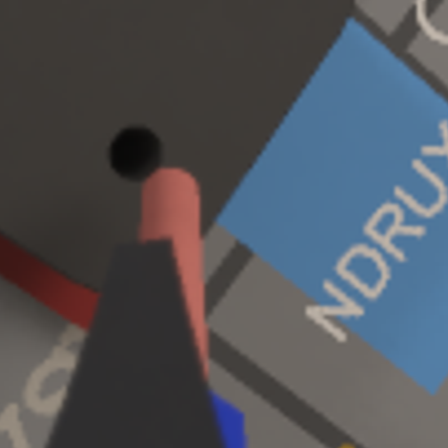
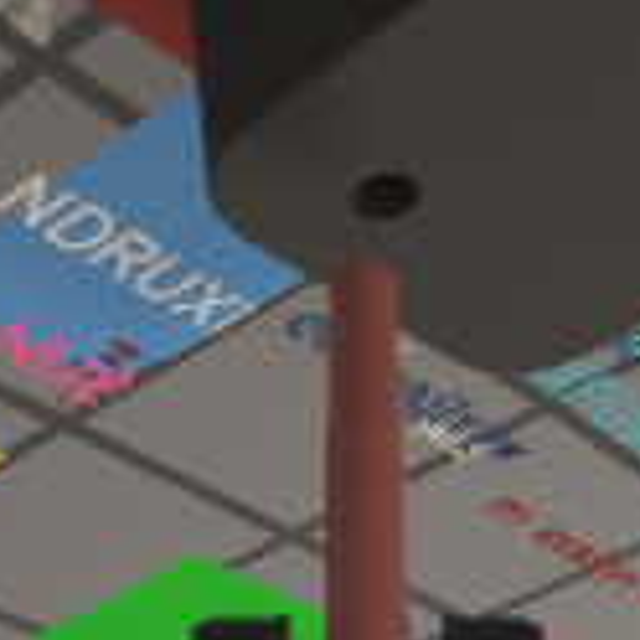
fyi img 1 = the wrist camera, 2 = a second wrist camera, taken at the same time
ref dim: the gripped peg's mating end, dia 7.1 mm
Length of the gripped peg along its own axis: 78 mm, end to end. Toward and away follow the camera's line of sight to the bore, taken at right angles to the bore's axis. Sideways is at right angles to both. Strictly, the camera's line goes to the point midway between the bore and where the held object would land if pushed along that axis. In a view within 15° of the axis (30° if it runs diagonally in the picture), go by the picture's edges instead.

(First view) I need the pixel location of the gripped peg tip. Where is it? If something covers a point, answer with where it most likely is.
[170, 193]
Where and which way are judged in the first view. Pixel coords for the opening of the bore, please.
[135, 153]
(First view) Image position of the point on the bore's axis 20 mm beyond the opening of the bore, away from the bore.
[183, 174]
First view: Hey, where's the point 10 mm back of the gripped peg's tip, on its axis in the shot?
[170, 220]
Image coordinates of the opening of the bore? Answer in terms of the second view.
[385, 197]
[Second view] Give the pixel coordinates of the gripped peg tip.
[362, 287]
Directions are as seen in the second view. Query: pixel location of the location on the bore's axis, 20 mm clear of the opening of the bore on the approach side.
[410, 351]
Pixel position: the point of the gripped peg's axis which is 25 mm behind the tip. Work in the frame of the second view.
[364, 437]
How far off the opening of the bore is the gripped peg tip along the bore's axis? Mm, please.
11 mm
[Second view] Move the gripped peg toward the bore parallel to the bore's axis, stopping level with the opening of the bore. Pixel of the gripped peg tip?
[349, 202]
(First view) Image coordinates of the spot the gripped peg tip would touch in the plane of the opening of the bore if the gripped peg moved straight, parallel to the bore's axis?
[144, 180]
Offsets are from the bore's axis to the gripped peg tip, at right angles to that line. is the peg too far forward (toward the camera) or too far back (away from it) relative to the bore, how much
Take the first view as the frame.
too far back, 3 mm
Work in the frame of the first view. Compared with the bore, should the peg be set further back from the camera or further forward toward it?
Further forward
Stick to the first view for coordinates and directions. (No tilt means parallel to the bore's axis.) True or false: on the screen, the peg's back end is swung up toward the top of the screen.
False
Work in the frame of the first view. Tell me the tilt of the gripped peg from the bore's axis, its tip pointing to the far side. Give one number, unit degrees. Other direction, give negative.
+12
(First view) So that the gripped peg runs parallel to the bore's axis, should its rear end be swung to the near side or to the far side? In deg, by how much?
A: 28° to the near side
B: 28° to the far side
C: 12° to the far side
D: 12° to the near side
C
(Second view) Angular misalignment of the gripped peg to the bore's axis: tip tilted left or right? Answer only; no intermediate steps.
Right
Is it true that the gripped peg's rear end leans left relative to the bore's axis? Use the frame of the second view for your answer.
Yes
